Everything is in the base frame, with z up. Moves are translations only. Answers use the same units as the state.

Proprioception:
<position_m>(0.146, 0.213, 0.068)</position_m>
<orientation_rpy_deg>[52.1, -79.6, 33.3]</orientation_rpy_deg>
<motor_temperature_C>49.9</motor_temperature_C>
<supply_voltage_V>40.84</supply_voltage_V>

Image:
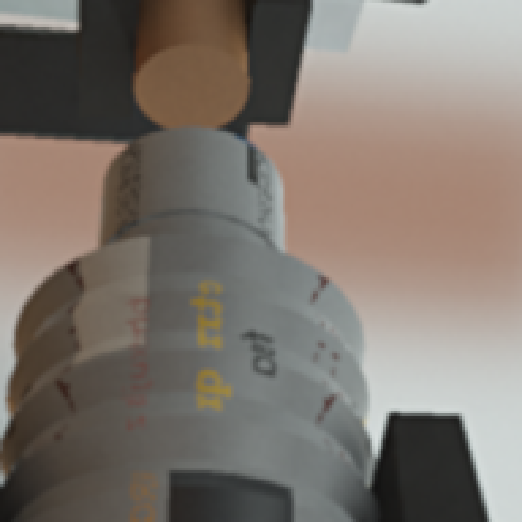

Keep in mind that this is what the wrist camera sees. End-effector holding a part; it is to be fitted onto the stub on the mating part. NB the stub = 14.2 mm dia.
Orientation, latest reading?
[52.1, -79.6, 33.3]
